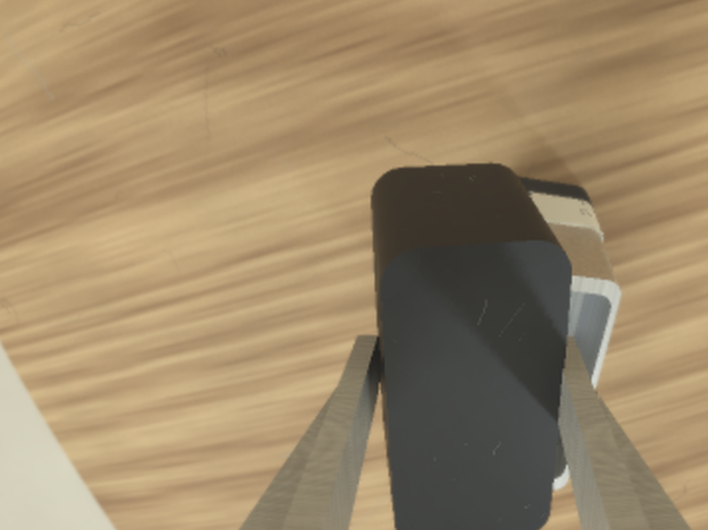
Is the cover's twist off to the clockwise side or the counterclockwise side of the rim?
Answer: counterclockwise
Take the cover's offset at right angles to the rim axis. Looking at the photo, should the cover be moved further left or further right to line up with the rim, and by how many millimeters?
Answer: Further right, 17 mm
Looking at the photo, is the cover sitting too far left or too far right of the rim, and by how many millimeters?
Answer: Too far left, 17 mm
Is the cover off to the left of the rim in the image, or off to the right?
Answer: It's off to the left.
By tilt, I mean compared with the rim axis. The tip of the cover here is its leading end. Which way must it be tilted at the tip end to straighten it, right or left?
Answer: right
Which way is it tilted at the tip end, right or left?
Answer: left
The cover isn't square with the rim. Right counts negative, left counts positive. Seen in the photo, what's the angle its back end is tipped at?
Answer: -10°
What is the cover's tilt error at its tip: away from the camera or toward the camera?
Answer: The tip is off by 2° toward the camera.
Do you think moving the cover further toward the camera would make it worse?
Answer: Yes
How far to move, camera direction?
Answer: 20 mm away from the camera.
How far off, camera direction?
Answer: 20 mm too close to the camera.
